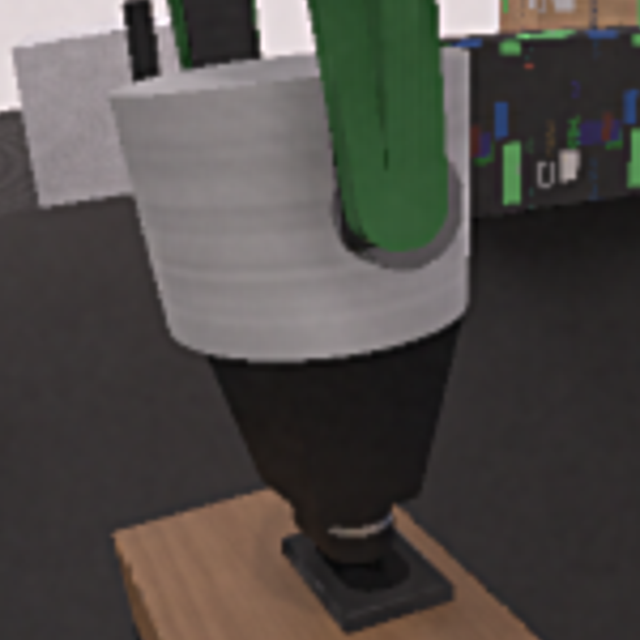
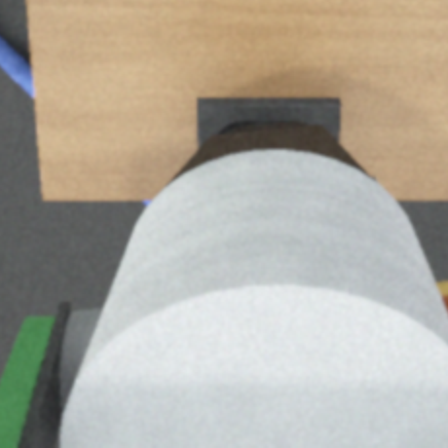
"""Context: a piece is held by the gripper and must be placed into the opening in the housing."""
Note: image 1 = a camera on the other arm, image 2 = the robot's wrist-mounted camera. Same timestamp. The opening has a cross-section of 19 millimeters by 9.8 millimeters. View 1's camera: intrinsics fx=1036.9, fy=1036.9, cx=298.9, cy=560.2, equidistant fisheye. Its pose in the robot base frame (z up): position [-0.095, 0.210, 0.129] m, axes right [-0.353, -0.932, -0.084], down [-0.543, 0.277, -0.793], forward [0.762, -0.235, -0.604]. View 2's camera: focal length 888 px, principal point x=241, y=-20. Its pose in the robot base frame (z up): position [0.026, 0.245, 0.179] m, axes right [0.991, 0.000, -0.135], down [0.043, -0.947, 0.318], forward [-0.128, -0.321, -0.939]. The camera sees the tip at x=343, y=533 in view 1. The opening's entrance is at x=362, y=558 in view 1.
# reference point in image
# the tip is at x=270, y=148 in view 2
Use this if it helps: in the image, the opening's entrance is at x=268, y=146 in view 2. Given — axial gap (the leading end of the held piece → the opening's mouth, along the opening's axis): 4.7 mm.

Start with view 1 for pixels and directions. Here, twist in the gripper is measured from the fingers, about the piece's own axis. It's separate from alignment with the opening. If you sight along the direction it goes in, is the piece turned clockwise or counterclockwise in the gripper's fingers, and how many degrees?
Counterclockwise, 7 degrees
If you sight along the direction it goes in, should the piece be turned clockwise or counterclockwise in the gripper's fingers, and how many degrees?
Clockwise, 7 degrees
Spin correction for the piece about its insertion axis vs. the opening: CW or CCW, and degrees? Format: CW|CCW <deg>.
CW 7
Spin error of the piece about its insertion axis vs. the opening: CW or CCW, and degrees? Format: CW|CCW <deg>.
CCW 7
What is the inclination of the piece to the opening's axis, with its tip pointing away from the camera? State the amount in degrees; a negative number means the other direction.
+1
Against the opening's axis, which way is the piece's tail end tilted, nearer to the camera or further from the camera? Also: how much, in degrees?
nearer, 1 degree
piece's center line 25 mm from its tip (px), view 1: x=323, y=363
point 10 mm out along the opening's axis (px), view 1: x=354, y=494
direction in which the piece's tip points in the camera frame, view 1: [0.12, 0.85, 0.52]
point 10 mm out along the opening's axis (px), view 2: x=270, y=176
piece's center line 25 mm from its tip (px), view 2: x=272, y=235
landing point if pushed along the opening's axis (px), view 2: x=269, y=134
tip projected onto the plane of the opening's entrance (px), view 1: x=347, y=562
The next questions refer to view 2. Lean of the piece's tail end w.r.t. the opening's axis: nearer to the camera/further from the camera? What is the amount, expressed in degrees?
0 degrees
